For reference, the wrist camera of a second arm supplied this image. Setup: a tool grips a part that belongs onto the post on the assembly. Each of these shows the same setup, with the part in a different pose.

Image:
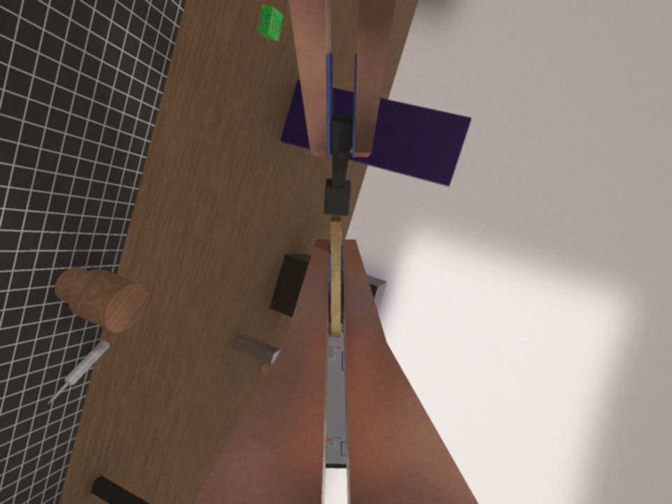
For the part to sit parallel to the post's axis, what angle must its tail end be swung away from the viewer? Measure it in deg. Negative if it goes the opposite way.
0

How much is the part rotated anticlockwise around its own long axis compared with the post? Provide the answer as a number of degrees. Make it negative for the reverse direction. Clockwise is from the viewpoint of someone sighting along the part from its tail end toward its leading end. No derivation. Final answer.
1

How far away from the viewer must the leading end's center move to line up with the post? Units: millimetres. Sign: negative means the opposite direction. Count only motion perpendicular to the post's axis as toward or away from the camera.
-1.1
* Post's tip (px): (336, 218)

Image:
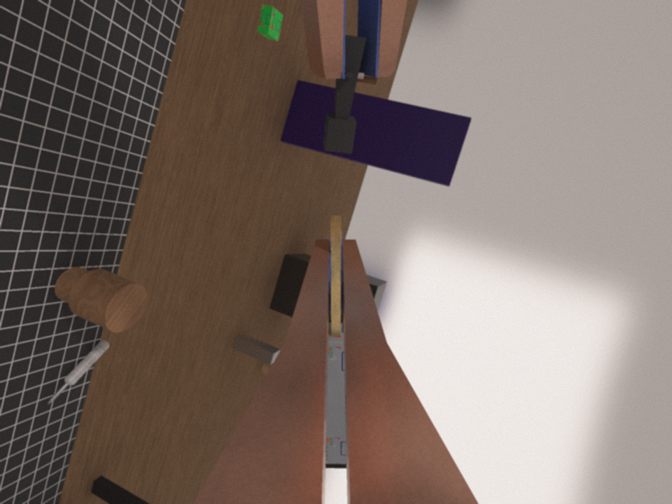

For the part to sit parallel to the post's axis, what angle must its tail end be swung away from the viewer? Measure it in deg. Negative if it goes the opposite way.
-2

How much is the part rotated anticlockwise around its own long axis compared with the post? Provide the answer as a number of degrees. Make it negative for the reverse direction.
4

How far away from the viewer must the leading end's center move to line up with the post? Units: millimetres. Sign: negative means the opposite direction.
5.4
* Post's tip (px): (336, 218)

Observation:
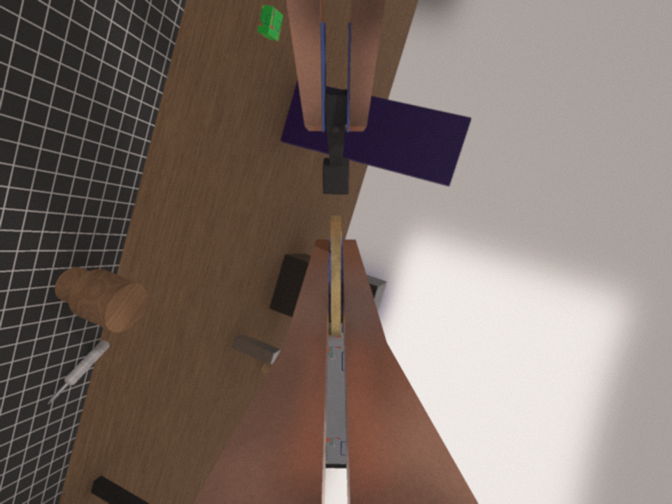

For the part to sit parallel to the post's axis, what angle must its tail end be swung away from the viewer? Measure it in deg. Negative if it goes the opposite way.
0

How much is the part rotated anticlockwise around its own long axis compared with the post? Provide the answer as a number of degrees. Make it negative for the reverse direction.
0

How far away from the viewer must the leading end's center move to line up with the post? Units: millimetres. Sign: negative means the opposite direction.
0.0
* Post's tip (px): (336, 218)

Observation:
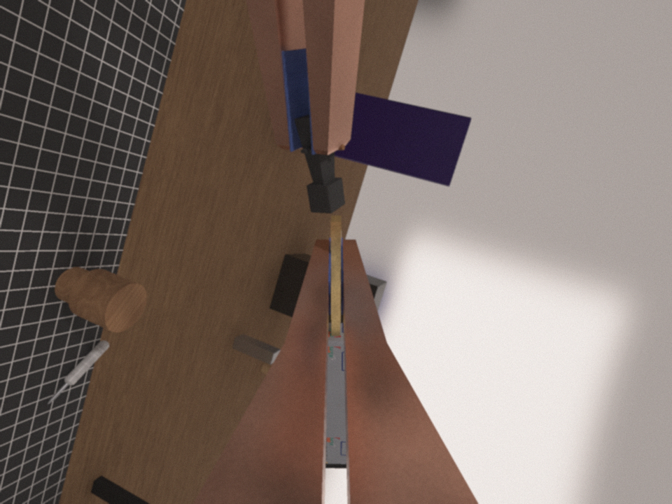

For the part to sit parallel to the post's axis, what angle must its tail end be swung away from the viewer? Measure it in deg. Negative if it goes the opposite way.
-5

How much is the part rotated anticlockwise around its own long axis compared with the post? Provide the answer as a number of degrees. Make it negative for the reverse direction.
-27

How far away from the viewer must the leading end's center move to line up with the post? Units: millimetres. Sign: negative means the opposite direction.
1.4
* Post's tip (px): (336, 218)

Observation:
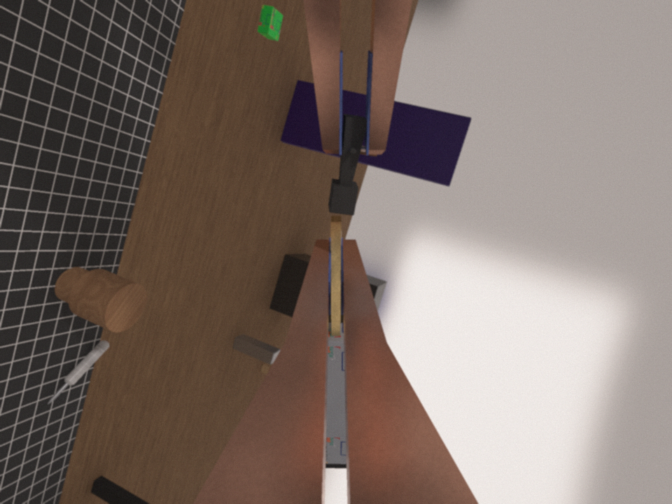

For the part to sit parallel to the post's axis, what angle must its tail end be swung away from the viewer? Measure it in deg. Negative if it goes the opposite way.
-7

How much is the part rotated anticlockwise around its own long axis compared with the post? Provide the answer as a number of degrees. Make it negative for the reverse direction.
4

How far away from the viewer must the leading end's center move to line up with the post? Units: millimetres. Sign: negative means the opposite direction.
1.2
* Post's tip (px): (336, 218)

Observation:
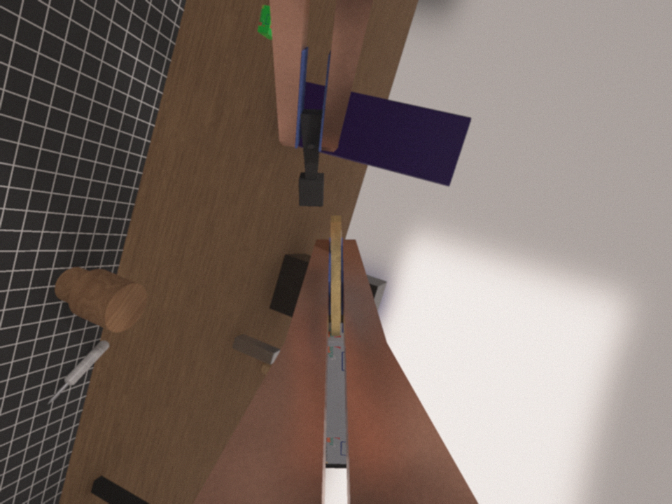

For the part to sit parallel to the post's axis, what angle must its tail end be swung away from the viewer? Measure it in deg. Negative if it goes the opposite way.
-3

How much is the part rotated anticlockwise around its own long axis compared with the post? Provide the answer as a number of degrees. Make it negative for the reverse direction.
2

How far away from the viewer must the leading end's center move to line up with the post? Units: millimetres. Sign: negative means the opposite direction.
-6.6
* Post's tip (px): (336, 218)

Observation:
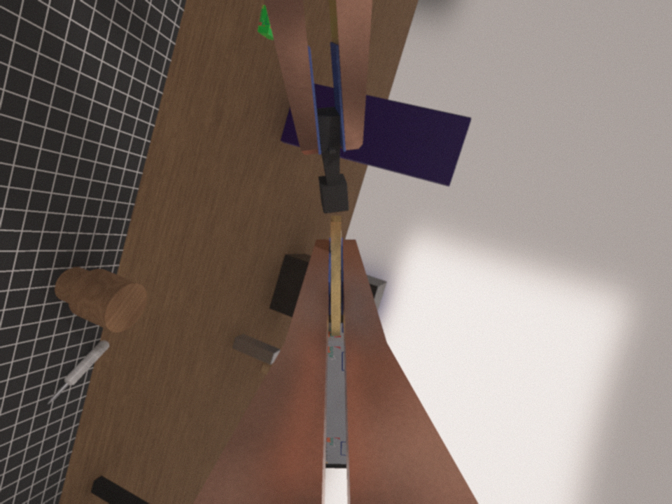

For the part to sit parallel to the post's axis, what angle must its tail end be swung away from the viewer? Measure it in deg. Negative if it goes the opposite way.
2

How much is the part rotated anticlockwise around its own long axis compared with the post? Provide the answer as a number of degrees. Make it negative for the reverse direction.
8

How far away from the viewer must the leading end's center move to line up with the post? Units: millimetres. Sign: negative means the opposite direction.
3.1
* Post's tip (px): (336, 218)

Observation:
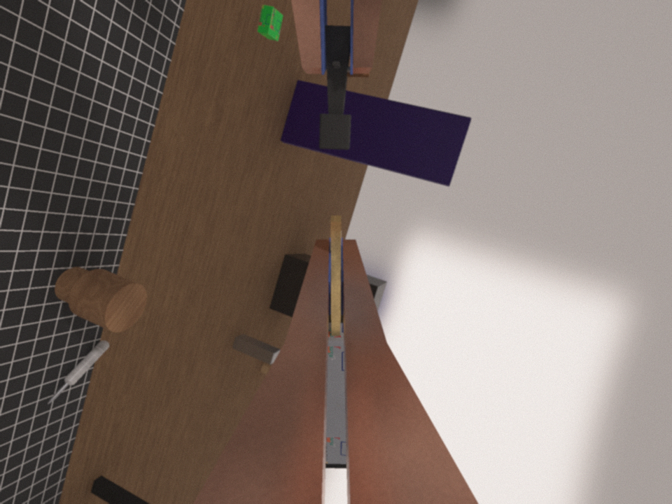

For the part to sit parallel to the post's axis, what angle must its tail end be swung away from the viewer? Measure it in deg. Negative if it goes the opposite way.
-13

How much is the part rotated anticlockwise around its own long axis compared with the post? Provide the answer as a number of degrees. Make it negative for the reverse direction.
-2

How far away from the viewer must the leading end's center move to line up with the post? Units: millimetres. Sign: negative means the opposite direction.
11.2
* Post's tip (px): (336, 218)
